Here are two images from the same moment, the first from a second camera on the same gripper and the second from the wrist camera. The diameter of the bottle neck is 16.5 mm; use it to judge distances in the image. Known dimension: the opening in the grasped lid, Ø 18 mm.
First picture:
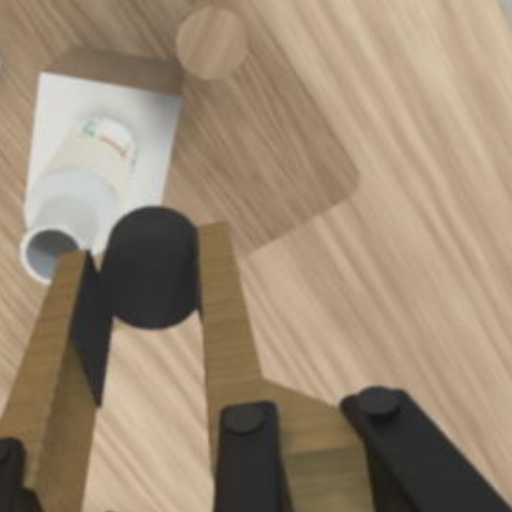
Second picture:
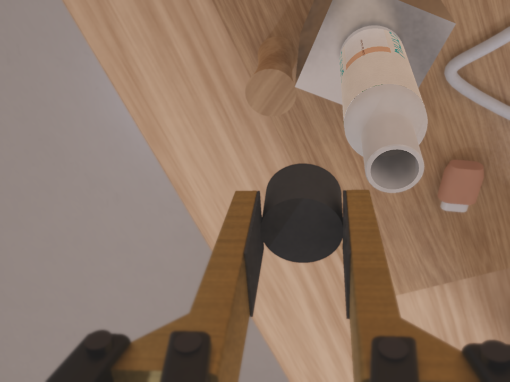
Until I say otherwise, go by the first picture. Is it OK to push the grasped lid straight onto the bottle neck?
Not yet. Shift the grasped lid 22 mm left and 14 mm to the far side. Then guide it straight on.
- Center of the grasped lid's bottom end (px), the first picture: [154, 250]
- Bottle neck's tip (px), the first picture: [53, 255]
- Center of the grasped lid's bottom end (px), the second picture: [303, 194]
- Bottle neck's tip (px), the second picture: [394, 169]
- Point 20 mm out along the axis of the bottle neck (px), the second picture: [403, 211]
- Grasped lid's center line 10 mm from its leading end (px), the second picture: [302, 216]
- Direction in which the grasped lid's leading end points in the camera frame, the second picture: [0.10, -0.56, 0.82]
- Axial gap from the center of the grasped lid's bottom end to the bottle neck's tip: 11 mm
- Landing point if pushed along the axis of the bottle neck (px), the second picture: [304, 173]
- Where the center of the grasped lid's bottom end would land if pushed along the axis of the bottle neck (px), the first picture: [157, 230]
